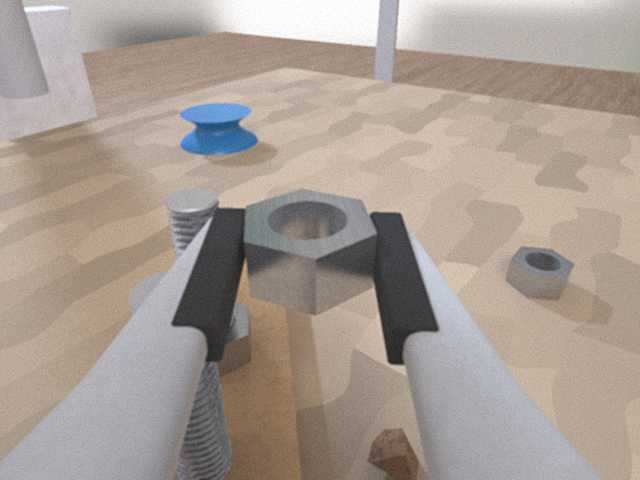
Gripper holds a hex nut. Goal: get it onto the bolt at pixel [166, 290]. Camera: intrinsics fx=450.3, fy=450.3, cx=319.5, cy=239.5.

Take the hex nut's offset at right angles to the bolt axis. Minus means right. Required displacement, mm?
30.8 mm
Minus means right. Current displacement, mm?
-30.8 mm
